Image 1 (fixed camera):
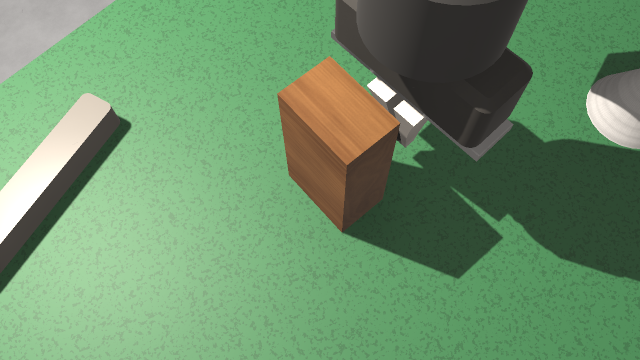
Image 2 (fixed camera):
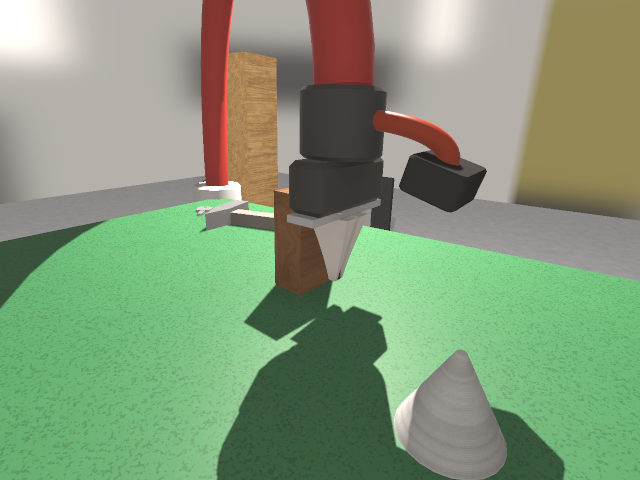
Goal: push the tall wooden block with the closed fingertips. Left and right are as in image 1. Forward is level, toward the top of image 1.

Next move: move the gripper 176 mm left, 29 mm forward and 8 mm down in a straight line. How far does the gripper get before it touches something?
About 13 mm
